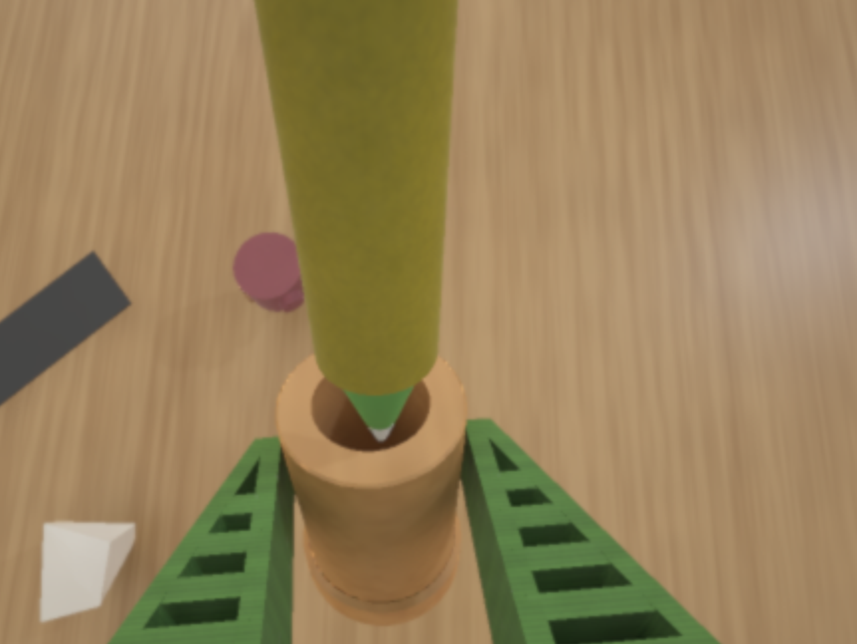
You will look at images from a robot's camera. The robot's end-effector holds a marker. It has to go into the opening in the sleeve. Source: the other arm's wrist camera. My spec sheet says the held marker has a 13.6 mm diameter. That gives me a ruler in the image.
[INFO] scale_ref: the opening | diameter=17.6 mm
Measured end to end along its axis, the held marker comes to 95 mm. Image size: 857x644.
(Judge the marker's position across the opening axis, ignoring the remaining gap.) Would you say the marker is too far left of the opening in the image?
No
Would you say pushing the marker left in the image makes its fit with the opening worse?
No
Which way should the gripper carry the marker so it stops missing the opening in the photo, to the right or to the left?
It should carry it to the left.
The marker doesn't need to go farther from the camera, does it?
Yes, it does.
